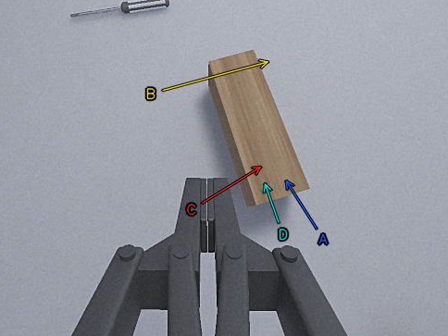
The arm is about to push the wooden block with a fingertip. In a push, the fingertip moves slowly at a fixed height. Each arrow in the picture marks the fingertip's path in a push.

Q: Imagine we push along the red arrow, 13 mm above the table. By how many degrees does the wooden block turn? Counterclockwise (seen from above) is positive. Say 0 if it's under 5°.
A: 24
